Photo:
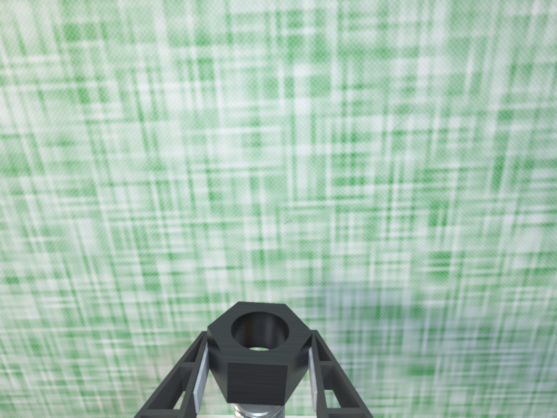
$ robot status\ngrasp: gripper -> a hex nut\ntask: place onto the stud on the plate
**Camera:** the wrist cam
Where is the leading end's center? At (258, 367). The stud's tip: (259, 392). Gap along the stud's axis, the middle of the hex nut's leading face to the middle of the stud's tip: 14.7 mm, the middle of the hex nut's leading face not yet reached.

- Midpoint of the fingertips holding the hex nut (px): (259, 339)
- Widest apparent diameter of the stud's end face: 48 px
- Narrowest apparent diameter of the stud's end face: 39 px
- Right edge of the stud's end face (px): (282, 390)
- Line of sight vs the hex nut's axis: 46 degrees
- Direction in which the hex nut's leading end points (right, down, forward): [-0.06, 0.94, 0.35]
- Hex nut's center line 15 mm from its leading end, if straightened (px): (256, 339)
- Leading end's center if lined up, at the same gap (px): (258, 367)
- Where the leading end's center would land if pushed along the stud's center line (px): (259, 392)
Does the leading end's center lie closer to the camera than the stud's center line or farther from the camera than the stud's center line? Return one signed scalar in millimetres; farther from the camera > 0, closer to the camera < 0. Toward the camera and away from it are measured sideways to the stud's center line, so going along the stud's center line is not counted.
-0.2
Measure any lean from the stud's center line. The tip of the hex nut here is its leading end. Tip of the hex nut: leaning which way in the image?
Left
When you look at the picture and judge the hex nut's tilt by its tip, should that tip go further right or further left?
The tip should go further right.
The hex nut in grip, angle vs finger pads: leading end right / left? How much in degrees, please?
5 degrees left
